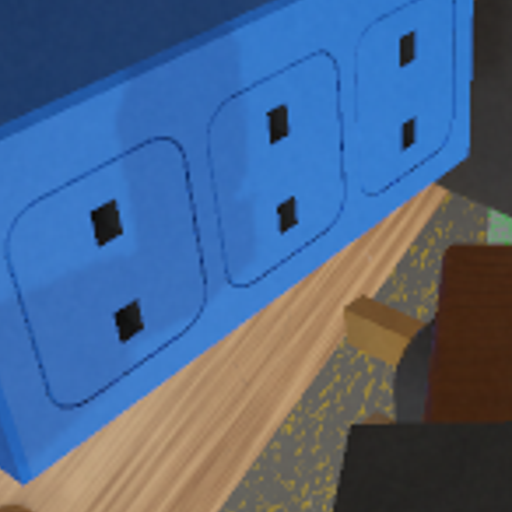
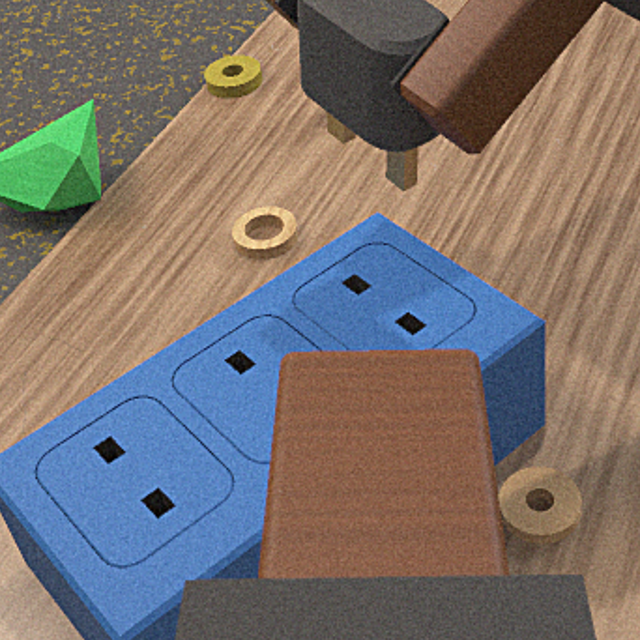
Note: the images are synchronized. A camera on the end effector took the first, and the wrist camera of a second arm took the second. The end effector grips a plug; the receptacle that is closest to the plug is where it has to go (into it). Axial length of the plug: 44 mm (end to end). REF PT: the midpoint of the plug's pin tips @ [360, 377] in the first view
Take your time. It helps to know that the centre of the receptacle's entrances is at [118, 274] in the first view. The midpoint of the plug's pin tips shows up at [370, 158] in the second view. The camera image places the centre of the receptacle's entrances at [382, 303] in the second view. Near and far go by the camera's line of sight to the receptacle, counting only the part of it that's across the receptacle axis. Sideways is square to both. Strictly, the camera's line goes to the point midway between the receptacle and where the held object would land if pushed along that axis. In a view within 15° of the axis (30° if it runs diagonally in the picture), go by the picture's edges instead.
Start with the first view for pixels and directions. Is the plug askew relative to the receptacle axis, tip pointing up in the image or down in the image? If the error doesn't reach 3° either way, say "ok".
ok
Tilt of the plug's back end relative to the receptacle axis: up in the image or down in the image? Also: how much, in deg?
up, 2°
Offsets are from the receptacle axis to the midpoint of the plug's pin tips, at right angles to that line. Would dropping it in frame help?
Yes
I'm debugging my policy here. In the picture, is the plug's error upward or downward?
Upward
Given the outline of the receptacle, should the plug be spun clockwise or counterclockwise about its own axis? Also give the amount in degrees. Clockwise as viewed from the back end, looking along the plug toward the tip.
counterclockwise, 2°
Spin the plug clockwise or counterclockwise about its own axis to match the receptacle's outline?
counterclockwise
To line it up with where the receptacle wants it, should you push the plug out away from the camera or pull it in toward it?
Push out
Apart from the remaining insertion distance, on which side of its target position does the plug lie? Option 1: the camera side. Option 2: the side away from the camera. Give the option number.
1
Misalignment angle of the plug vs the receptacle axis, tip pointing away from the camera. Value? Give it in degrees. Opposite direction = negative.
7
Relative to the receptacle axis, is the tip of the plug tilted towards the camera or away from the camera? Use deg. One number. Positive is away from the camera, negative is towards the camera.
7
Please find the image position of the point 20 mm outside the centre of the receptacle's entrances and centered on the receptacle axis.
[199, 320]
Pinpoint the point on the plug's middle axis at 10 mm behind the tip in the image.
[410, 402]
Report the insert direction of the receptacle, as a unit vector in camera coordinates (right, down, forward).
[-0.83, -0.35, 0.42]
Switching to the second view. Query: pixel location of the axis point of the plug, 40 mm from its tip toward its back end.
[372, 15]
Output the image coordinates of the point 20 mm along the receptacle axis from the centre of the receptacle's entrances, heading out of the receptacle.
[376, 248]
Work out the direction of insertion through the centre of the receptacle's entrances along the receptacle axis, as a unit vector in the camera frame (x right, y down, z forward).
[0.10, 0.76, 0.64]
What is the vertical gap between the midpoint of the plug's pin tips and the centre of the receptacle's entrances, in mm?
52.8 mm
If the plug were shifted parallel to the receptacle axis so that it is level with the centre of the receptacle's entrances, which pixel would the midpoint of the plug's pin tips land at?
[389, 316]
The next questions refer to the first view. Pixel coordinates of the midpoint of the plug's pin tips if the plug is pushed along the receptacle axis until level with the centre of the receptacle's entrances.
[123, 245]
